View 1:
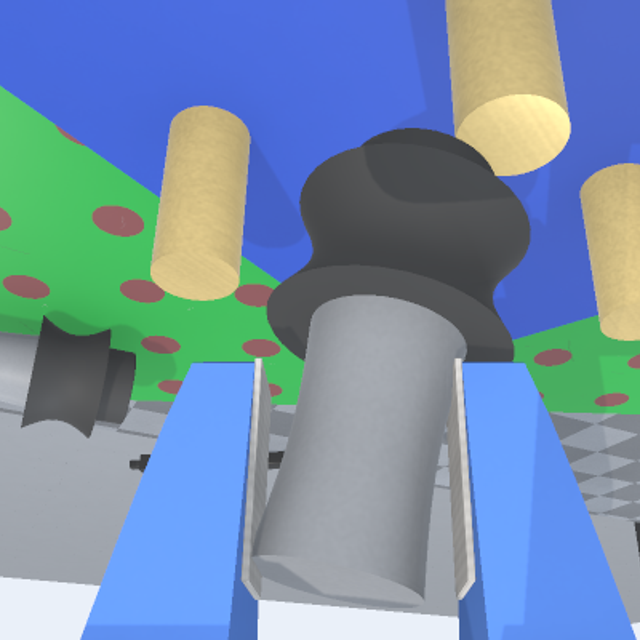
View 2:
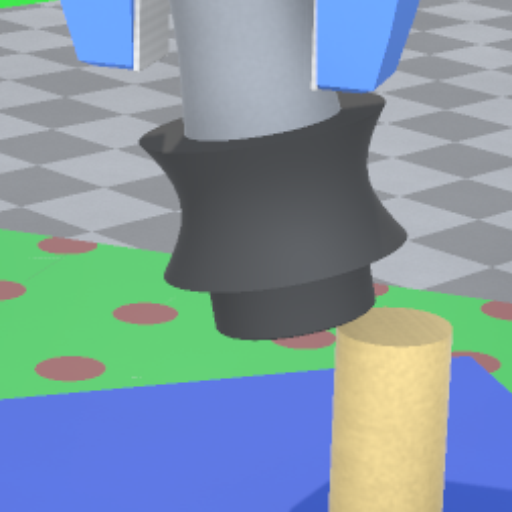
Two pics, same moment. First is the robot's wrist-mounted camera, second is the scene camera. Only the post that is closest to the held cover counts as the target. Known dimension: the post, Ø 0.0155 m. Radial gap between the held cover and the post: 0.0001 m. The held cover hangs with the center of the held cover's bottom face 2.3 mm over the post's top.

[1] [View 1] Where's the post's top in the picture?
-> (512, 137)

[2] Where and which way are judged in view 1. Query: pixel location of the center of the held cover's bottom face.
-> (422, 182)

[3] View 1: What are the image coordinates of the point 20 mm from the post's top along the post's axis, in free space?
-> (525, 259)

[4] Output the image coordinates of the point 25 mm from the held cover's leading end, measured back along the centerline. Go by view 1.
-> (389, 331)

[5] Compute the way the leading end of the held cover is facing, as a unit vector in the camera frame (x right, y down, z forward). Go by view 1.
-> [0.21, -0.88, 0.42]

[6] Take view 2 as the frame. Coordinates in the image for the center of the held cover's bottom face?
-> (296, 314)

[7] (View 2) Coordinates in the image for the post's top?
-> (394, 326)

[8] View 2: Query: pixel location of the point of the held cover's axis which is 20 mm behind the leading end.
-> (270, 167)

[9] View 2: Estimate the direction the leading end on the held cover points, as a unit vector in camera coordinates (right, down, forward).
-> [0.15, 0.97, 0.21]

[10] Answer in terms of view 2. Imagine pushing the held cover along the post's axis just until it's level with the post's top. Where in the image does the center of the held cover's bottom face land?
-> (295, 330)

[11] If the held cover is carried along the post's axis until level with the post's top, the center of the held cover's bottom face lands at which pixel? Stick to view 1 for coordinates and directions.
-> (422, 169)

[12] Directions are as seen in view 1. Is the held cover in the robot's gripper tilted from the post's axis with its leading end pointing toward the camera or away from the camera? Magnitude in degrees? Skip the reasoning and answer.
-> Away, 2 deg

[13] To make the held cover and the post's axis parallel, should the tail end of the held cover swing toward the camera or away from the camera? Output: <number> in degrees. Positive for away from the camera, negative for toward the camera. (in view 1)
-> 2

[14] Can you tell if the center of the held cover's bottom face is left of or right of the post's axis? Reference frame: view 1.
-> Left

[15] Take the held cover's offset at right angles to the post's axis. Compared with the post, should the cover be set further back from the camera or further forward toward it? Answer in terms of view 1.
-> Further forward

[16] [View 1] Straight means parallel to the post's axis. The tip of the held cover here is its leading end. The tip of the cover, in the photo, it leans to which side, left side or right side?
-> right

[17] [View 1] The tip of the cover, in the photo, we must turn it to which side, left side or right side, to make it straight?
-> left
